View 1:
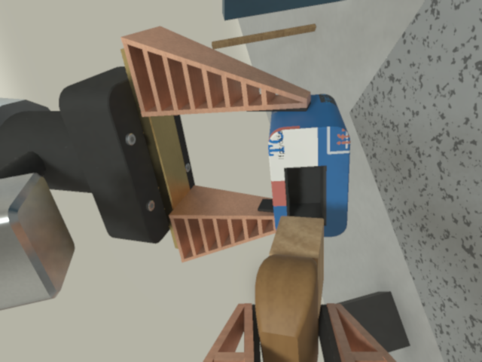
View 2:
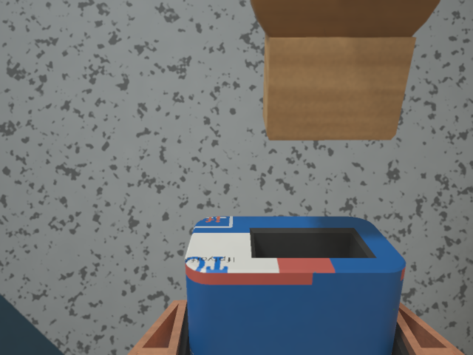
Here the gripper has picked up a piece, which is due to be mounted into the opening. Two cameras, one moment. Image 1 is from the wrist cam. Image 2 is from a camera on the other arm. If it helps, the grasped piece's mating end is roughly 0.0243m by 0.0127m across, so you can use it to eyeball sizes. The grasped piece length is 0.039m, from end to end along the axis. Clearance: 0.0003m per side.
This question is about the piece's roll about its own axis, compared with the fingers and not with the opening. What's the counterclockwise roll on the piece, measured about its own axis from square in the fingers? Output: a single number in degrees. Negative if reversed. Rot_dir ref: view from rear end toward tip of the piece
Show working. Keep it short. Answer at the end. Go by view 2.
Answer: Across its tip, its midline runs from x=267, y=130 to x=379, y=129
Square in the fingers, that would run from x=267, y=128 to x=381, y=132
So it's rolled about 7° counterclockwise
Final answer: 7

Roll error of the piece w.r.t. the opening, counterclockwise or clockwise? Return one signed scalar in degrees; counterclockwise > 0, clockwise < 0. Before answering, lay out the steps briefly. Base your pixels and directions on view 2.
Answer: Across its tip, its midline runs from x=267, y=130 to x=379, y=129
Matched to the opening, that would run from x=267, y=130 to x=379, y=129
So it's rolled about 0°
Final answer: 0

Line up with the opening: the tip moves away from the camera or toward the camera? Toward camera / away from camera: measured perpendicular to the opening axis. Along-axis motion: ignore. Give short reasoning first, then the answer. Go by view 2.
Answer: View 2: tip at x=323, y=130, opening at x=307, y=241
View 1: tip at x=303, y=246, opening at x=306, y=197
Let g be the gap along the axis, d the offset away from view 2's camera, and s the offset to the right in view 2
s ≈ 1.8 mm
In view 2 it looks 23.0 mm out along the axis: 0.89 g + 0.45 d - 0.01 s = 23.0
In view 1 it looks -2.2 mm across the axis (right is positive): 0.96 d - 0.27 s = -2.2
Solving: g = 26.8 mm, d = -1.8 mm
Final answer: Away

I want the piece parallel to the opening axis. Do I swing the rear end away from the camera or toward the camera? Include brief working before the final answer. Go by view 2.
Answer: Tip at x=323, y=130
20 mm back along its center line: x=335, y=23
If it were straight, that would be at x=330, y=24
The difference has a component of 2.6 px toward the camera
At about 0.77 px/mm, that's 2.6 / 0.77 = 3.4 mm
Its rear end leans asin(3.4 / 20) = 10° that way, so its tip points away from the camera
Final answer: Away

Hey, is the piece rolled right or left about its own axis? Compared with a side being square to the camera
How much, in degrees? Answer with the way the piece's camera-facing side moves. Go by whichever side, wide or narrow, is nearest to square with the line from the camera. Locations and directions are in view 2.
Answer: Right, 14°

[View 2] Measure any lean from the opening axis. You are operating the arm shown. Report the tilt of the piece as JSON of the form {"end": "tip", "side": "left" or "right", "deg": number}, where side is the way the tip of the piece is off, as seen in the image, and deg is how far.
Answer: {"end": "tip", "side": "left", "deg": 2}

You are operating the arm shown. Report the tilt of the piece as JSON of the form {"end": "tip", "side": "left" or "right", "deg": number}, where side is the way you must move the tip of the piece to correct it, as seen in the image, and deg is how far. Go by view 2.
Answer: {"end": "tip", "side": "right", "deg": 2}
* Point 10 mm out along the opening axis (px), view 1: x=307, y=213
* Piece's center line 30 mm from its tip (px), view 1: x=287, y=325
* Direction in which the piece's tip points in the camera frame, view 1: [0.27, -0.51, 0.82]
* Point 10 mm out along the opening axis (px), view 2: x=310, y=201
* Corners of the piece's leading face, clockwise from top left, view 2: x=265, y=121, x=369, y=121, x=390, y=140, x=269, y=140
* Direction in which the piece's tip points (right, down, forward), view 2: [0.00, 0.89, 0.45]
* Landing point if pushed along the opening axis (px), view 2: x=314, y=245
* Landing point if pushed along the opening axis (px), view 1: x=300, y=201
